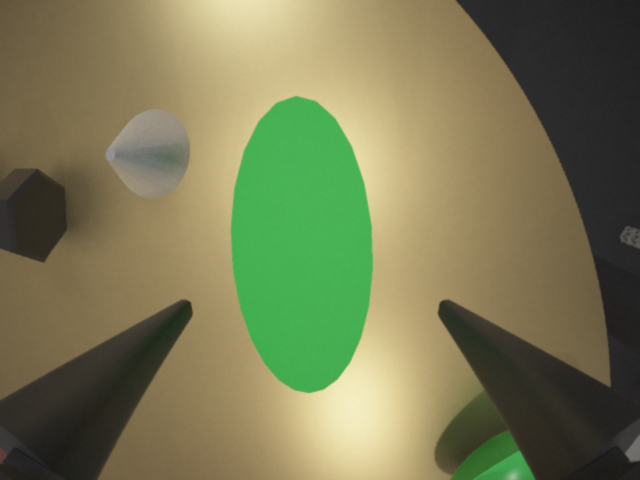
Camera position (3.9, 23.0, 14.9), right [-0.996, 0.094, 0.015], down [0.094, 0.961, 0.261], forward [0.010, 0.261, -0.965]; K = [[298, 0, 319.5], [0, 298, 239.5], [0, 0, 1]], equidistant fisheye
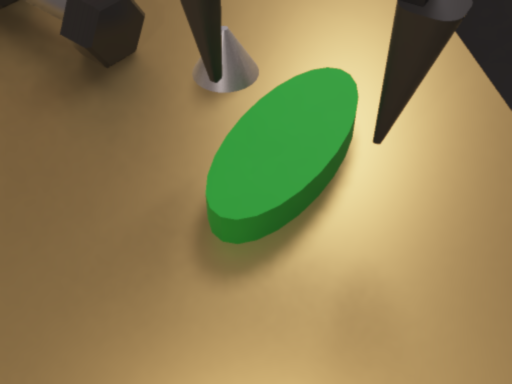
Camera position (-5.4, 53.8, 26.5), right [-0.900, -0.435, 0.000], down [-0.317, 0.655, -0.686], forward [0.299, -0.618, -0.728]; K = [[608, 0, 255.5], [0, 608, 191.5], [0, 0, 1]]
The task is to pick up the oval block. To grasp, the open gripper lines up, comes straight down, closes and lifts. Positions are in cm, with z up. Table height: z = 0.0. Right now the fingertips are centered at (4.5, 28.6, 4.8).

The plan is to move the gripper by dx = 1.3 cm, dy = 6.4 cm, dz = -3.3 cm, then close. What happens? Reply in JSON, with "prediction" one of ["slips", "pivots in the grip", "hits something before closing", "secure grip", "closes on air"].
{"prediction": "slips"}

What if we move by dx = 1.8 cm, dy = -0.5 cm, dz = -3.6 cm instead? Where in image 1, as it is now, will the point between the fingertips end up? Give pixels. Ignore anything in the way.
(277, 270)

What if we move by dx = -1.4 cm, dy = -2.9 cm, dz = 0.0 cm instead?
(346, 236)

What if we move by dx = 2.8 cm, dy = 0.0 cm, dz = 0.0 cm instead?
(244, 316)

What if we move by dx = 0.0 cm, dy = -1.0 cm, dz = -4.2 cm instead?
(313, 254)

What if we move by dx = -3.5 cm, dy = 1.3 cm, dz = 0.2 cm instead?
(405, 332)
